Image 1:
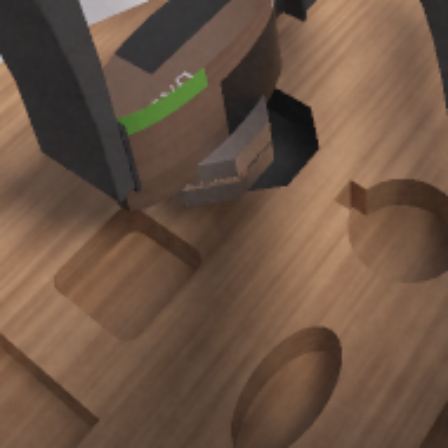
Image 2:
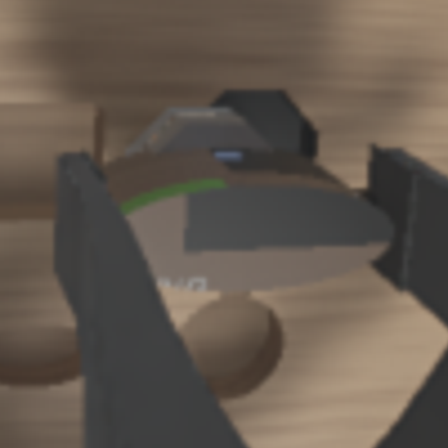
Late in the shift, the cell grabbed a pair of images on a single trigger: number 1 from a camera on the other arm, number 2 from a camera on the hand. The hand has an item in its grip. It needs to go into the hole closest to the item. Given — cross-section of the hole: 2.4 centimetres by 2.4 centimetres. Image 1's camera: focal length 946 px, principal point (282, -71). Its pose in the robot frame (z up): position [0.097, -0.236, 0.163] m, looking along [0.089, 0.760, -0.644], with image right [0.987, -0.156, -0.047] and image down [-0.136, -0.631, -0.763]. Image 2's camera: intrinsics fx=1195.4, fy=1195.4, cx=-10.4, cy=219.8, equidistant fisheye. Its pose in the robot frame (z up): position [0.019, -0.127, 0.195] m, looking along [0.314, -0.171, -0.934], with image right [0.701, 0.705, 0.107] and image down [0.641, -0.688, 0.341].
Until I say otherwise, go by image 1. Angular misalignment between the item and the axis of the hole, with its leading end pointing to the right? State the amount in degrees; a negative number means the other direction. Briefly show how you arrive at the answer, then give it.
Leading end at (209, 153)
30 mm back along its center line: (186, 33)
If it were straight, that would be at (190, 36)
The difference has a component of 4.5 px to the left
At about 6.39 px/mm, that's 4.5 / 6.39 = 0.7 mm
Its tail end leans asin(0.7 / 30) = 1° that way, so its leading end points to the right
=> 1

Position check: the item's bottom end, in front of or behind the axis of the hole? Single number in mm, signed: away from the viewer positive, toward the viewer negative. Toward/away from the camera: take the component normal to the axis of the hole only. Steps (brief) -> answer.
Image 1: leading end at (209, 153), hole at (252, 136)
Image 2: leading end at (192, 175), hole at (248, 161)
Let g be the gap along the axis, d the offset away from image 1's camera, and s the offset to the right in image 1
s ≈ -8.3 mm
In image 1 it looks -2.0 mm out along the axis: 0.61 g + 0.79 d + 0.03 s = -2.0
In image 2 it looks 7.6 mm across the axis (down is positive): -1.0 d + 0.05 s = 7.6
Solving: g = 7.5 mm, d = -8.0 mm
=> -8.0
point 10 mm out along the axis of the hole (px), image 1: (249, 102)
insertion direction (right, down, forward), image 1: [0.05, 0.76, 0.64]
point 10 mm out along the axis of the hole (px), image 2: (268, 180)
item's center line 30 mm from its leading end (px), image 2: (253, 238)
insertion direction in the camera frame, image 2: [-0.11, -0.34, 0.93]
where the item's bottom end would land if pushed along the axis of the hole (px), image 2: (180, 161)
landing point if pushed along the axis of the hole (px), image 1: (213, 178)

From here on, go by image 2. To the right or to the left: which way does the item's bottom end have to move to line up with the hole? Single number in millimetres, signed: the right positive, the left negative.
11.5

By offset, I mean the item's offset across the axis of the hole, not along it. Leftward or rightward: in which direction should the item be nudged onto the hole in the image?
Rightward

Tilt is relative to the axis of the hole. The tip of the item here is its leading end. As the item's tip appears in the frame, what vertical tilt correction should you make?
Tip tilted up
